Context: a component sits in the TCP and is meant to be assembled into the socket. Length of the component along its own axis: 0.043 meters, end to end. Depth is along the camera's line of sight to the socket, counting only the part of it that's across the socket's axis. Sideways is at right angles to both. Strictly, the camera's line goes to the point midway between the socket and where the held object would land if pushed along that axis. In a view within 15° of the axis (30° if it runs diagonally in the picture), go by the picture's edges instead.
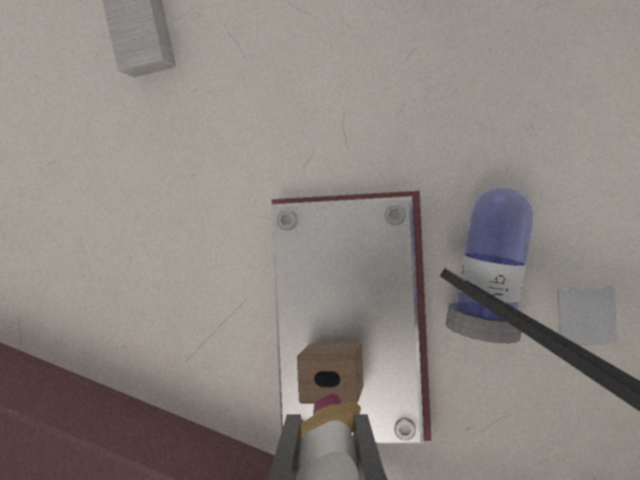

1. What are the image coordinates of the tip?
(327, 404)
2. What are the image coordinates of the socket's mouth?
(327, 379)
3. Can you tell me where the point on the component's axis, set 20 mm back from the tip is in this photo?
(327, 432)
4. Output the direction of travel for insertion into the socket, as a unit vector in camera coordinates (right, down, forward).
[0.15, 0.01, 0.99]
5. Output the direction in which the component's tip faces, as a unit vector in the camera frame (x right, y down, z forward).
[0.00, 0.00, 1.00]
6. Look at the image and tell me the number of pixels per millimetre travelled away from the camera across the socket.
3.4
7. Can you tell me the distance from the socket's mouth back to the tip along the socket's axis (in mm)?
22.3
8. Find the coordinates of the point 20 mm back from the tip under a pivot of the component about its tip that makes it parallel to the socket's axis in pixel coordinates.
(312, 431)
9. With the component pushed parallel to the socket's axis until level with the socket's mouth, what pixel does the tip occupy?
(339, 381)
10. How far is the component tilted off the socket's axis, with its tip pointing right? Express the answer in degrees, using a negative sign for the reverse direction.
-8
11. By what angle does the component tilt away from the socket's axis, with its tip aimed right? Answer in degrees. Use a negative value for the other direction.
-8
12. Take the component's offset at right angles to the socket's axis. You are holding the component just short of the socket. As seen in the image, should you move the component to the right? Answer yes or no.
No
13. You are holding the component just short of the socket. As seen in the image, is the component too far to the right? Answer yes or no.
Yes
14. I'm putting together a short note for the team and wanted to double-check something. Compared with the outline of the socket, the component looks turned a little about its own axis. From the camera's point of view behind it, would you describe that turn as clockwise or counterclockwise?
Counterclockwise
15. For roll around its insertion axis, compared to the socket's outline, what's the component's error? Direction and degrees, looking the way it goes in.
Counterclockwise 23°
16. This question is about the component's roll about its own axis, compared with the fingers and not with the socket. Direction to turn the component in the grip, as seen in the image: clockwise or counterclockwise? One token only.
clockwise
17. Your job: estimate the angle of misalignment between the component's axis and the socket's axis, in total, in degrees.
9
